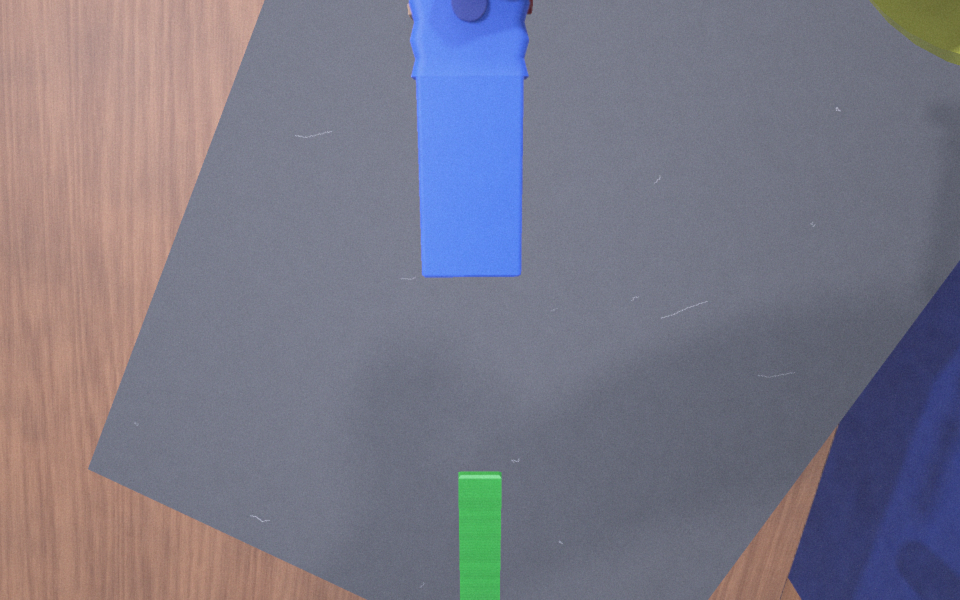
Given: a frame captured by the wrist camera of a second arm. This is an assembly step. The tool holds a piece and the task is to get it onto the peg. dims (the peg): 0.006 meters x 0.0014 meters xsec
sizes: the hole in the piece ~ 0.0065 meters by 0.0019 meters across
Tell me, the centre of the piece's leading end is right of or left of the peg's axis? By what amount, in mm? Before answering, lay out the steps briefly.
Leading end at (471, 270), peg at (480, 473)
Gap along the axis ≈ 29.5 mm
Pushed straight on, it lands at (472, 470)
Its miss has a component of 7.2 px left
Scale that way ≈ 7.17 px/mm
Offset = 7.2 / 7.17 = 1.0 mm
=> Left, 1.0 mm
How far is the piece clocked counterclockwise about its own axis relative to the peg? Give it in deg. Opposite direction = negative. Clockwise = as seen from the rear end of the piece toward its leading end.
1
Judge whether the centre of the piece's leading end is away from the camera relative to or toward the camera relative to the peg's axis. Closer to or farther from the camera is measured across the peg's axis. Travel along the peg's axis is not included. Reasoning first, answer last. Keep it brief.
Leading end at (471, 270), peg at (480, 473)
Gap along the axis ≈ 29.5 mm
Pushed straight on, it lands at (472, 470)
Its miss has a component of 3.2 px away from the camera
Scale that way ≈ 4.54 px/mm
Offset = 3.2 / 4.54 = 0.7 mm
=> Away
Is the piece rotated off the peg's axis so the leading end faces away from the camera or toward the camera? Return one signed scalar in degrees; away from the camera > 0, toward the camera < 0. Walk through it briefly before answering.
Leading end at (471, 270)
20 mm back along its center line: (470, 98)
If it were straight, that would be at (470, 99)
The difference has a component of 1.6 px away from the camera
At about 0.69 px/mm, that's 1.6 / 0.69 = 2.3 mm
Its rear end leans asin(2.3 / 20) = 7° that way, so its leading end points toward the camera
=> -7
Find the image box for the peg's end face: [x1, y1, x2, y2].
[458, 470, 501, 476]
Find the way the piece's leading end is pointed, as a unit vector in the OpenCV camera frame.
[0.01, 0.96, 0.27]
